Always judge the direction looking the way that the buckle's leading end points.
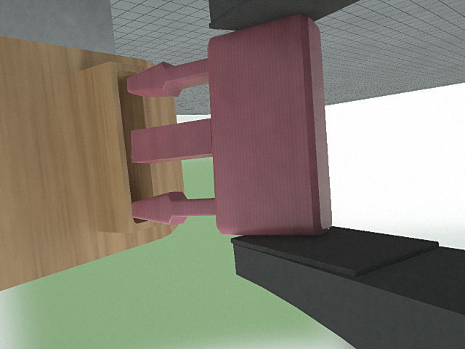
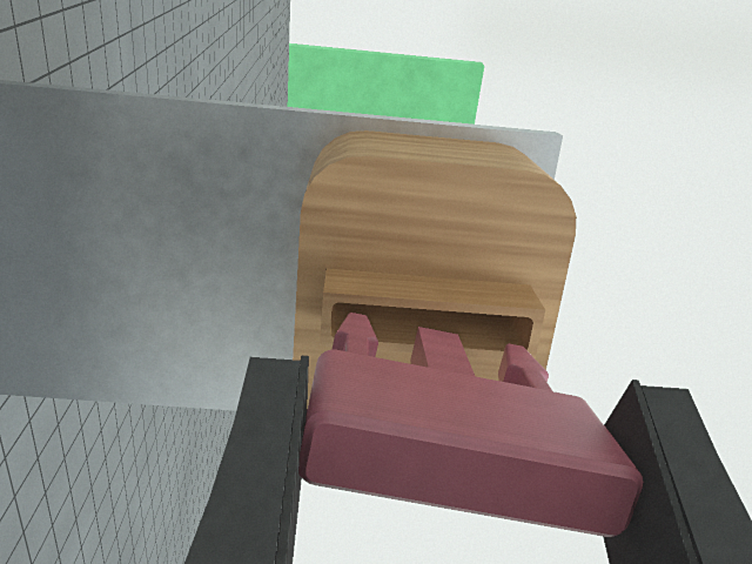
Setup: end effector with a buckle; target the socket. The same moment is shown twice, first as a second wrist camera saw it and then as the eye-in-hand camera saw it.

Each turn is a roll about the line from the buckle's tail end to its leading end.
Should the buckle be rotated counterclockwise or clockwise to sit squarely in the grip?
Counterclockwise

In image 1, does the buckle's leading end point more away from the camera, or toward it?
Away
